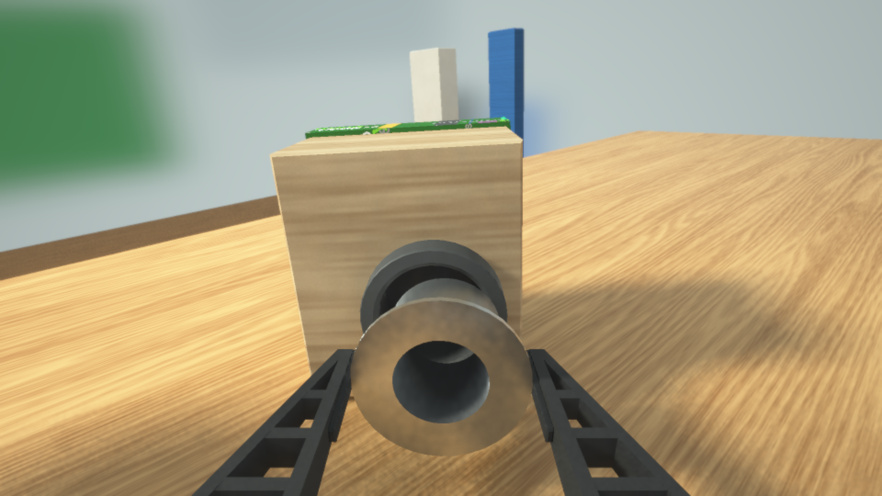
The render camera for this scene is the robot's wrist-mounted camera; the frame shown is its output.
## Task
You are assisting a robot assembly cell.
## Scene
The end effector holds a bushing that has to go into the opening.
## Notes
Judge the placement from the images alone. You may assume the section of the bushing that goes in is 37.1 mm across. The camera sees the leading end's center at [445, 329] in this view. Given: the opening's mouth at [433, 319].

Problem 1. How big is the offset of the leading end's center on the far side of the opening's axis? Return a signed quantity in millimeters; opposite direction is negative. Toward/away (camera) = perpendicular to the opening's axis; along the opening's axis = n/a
1.5

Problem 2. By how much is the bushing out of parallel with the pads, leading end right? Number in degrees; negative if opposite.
3

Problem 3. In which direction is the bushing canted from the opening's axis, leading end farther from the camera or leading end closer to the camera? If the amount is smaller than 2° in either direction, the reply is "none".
none

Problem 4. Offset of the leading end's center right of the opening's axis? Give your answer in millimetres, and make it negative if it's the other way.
4.1

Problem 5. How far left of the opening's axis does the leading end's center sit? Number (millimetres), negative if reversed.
-4.1
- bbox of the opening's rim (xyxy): [377, 267, 488, 366]
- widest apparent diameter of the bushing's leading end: 110 px
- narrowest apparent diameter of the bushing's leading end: 97 px
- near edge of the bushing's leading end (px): [447, 278]
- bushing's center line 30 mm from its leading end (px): [440, 382]
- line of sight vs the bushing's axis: 29°
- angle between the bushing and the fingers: 3°
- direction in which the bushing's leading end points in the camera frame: [0.05, -0.32, 0.95]
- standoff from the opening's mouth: 3.8 mm
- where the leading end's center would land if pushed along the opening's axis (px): [445, 323]
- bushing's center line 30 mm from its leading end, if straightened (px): [444, 384]
